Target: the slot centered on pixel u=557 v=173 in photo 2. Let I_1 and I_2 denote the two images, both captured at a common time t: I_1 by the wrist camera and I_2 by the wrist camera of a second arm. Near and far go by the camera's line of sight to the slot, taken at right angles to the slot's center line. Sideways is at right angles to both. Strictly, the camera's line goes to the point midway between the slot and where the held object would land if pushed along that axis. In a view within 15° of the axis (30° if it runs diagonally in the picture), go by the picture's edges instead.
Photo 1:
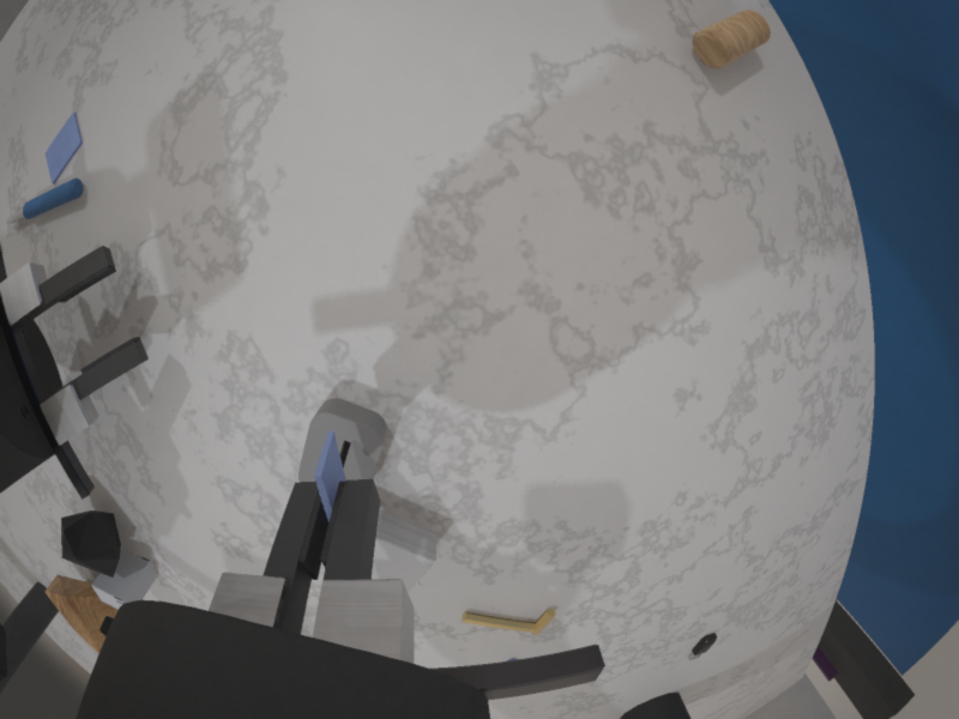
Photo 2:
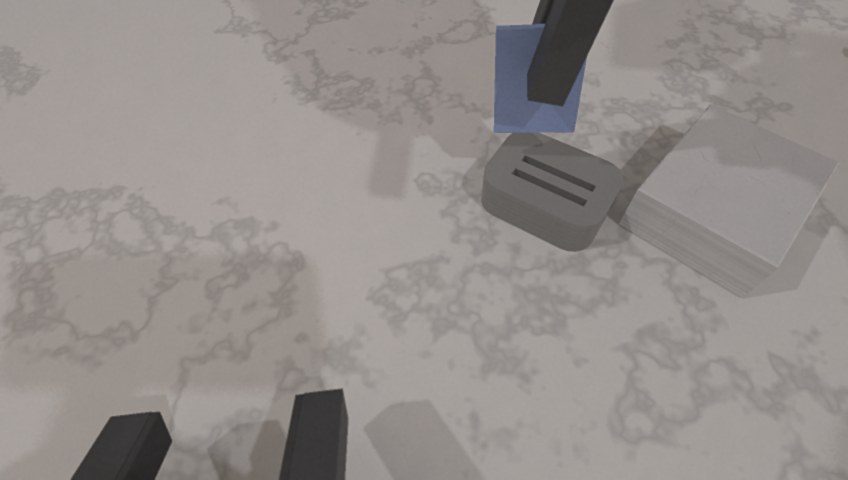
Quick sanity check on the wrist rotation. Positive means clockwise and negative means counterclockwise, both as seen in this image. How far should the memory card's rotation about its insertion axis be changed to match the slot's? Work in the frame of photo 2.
27.7°
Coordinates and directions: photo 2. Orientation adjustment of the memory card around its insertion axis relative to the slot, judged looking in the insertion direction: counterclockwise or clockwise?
clockwise
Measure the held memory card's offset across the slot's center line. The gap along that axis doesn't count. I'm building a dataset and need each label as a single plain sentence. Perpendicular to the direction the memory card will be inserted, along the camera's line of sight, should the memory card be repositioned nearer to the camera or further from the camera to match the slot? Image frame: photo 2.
It should be repositioned nearer to the camera.
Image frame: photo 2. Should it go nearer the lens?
Yes
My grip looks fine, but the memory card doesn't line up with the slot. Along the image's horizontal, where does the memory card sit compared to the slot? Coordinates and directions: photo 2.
To the left of it.
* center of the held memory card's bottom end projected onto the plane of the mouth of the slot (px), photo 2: (527, 159)
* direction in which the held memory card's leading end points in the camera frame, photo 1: [-0.24, -0.20, 0.95]
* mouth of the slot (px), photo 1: (340, 466)
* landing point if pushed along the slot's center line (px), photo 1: (346, 444)
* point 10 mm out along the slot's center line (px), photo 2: (564, 150)
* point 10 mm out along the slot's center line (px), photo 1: (334, 480)
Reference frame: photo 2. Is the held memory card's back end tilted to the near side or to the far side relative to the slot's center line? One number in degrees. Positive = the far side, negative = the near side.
8.1
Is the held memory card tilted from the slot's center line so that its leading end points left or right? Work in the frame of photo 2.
right
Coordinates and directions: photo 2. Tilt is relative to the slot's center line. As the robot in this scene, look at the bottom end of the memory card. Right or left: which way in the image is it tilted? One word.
right
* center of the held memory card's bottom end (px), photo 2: (533, 130)
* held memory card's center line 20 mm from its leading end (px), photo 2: (539, 69)
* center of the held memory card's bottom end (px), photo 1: (338, 462)
